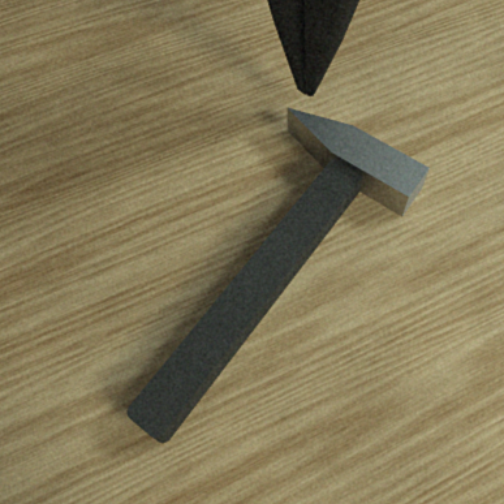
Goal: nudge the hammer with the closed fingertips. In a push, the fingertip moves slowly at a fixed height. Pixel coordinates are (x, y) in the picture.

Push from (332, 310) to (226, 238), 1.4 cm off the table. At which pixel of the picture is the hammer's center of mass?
(351, 174)

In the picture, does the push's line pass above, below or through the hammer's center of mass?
Below it

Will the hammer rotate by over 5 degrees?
Yes.
